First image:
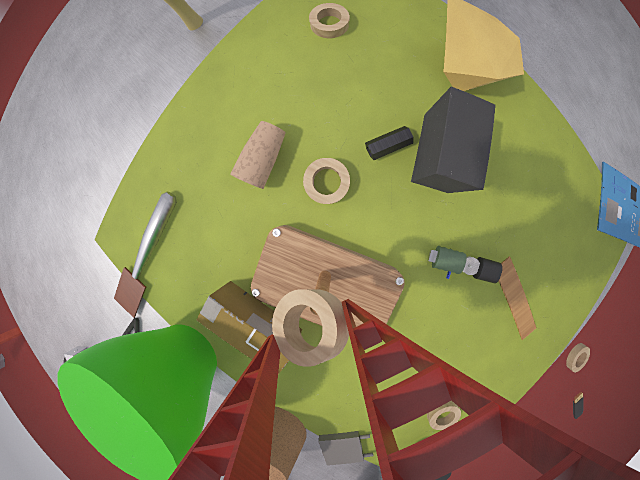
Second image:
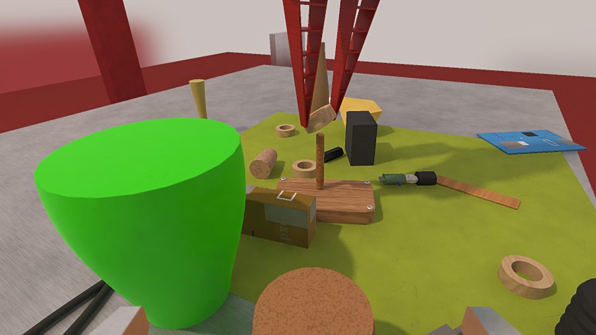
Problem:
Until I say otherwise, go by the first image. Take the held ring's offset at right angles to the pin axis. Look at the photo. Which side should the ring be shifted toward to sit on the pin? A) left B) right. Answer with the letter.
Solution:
A
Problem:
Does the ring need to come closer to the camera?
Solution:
Yes.
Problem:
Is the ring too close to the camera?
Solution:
No.
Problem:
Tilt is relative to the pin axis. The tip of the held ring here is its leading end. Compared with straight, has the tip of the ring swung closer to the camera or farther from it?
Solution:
farther
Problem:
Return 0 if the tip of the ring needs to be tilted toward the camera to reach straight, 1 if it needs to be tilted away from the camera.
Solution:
0
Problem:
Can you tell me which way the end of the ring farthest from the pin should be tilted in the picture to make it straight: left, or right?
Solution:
Right
